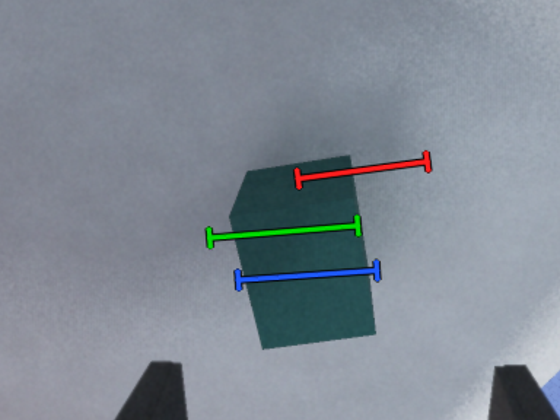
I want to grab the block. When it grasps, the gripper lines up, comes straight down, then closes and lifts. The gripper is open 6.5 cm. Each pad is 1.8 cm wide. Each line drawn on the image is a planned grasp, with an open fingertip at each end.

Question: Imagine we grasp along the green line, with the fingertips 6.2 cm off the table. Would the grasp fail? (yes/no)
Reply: yes
